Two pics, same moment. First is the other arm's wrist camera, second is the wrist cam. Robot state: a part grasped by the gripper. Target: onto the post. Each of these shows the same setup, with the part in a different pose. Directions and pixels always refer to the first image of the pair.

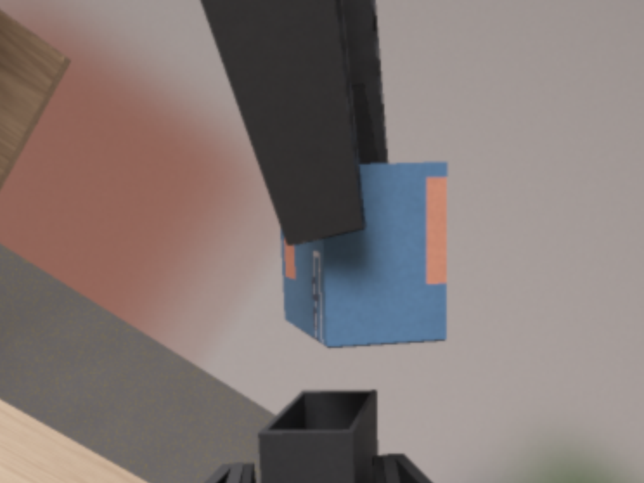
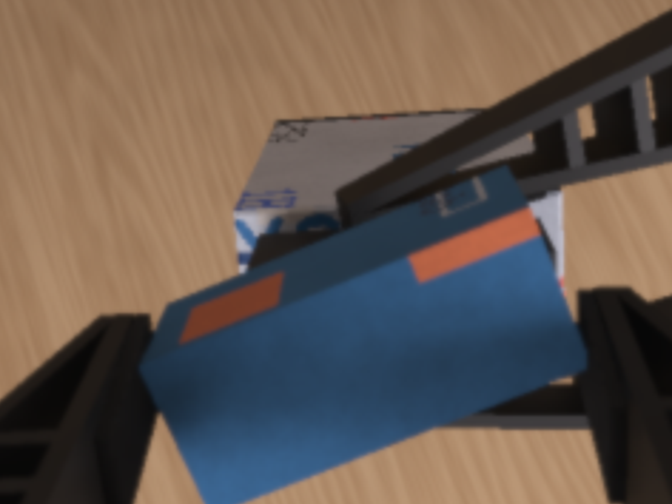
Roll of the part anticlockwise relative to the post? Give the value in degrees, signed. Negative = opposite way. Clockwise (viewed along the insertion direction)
19
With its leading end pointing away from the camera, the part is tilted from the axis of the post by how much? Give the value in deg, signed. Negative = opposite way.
1
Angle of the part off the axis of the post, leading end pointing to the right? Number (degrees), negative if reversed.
0
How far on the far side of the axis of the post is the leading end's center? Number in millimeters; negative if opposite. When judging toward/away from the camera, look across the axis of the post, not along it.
3.6
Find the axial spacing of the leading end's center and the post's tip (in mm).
11.8

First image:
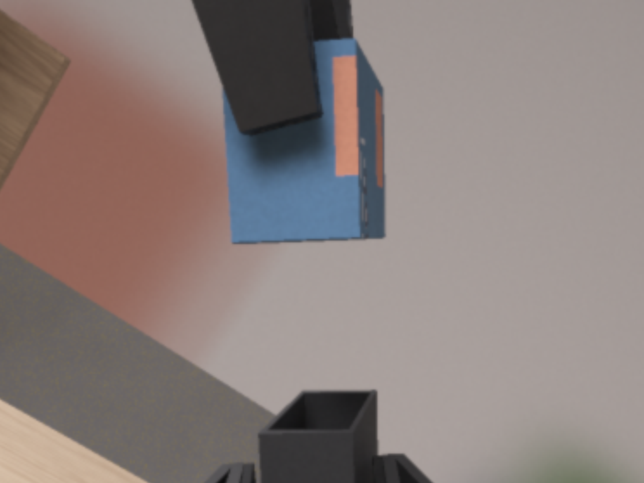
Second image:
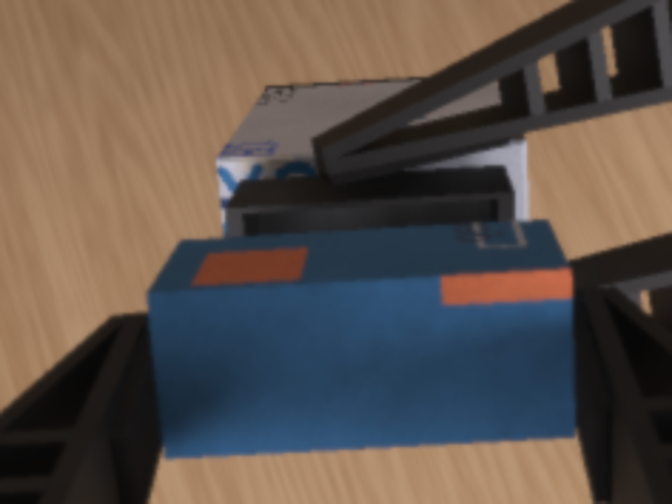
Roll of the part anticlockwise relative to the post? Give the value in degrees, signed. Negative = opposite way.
0
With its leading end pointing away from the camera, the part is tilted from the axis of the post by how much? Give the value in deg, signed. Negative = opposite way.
0
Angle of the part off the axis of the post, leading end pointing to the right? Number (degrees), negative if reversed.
0
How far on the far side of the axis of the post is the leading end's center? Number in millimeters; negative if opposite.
0.0
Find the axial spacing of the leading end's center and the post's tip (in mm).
25.4

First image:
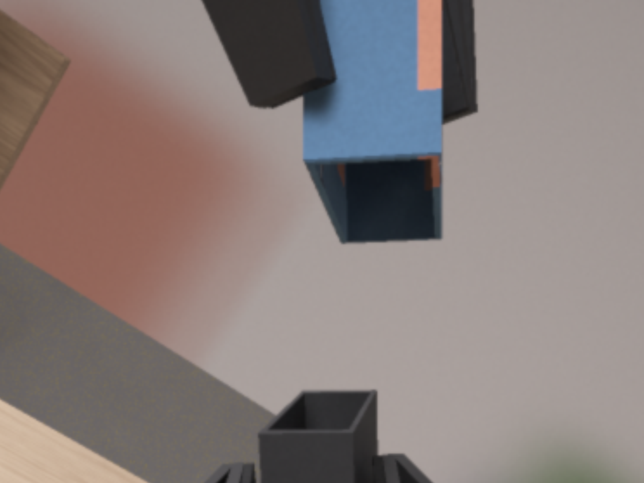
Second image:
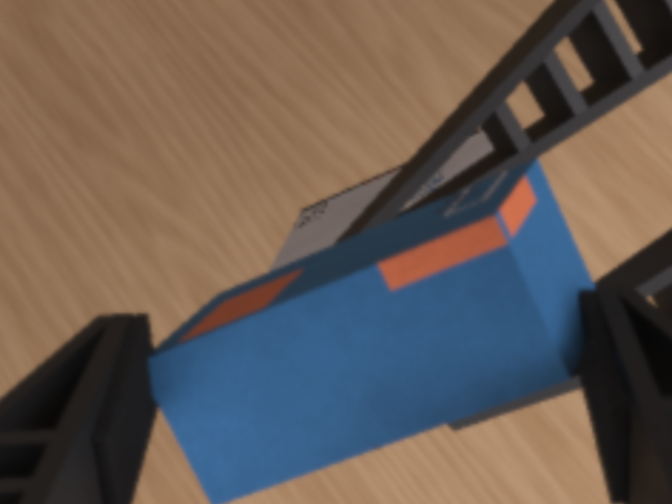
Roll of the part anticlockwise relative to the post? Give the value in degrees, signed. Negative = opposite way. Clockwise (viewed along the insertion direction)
1
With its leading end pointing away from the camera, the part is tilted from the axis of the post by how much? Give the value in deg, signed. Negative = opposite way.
-15
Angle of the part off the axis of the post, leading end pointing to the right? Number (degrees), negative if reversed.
-1
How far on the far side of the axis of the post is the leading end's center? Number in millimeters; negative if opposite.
-4.7
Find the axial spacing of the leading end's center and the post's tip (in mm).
29.8
